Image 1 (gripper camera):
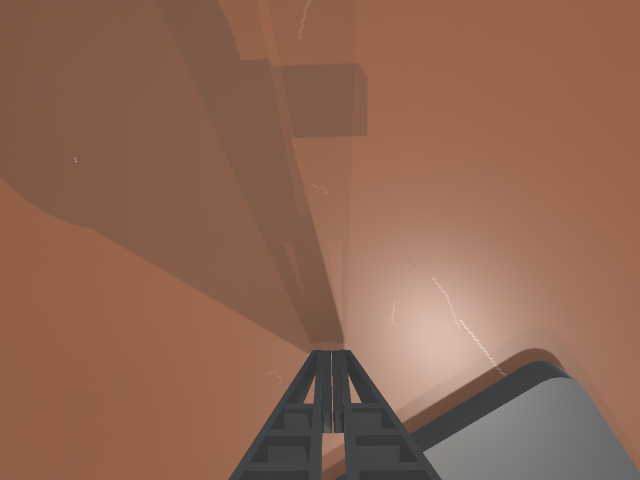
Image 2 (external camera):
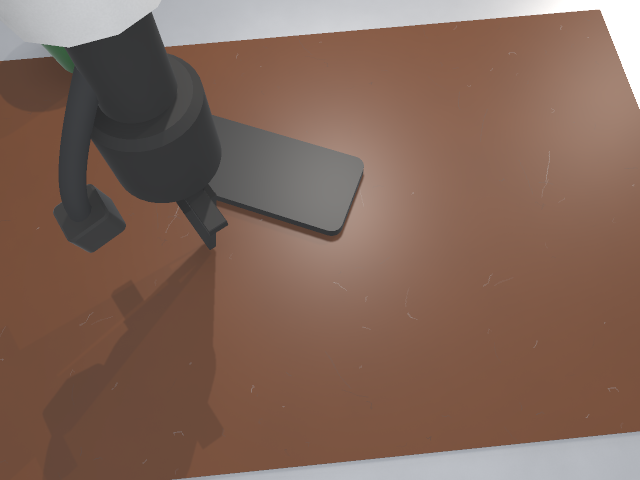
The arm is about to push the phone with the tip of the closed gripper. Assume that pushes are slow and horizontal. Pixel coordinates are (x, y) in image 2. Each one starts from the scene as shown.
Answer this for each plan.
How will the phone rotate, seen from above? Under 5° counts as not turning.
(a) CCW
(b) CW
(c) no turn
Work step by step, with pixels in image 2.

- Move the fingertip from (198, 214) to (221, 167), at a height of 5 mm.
Center of mass: (267, 172)
Looking along the push, its line passes 39 mm left of the center of mass.
Pushing on the left turns it clockwise.
Answer: b

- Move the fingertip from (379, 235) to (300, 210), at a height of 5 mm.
Center of mass: (267, 172)
Looking along the push, its line passes 25 mm left of the center of mass.
Pushing on the left turns it clockwise.
Answer: b

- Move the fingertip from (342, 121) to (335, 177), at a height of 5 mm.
Center of mass: (267, 172)
Looking along the push, its line passes 58 mm left of the center of mass.
Pushing on the left turns it clockwise.
Answer: b

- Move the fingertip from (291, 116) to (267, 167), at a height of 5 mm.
Center of mass: (267, 172)
Looking along the push, its line passes 2 mm right of the center of mass.
That leaves almost no lever to turn it.
Answer: c

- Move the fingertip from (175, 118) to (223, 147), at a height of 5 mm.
Center of mass: (267, 172)
Looking along the push, its line passes 1 mm right of the center of mass.
That leaves almost no lever to turn it.
Answer: c
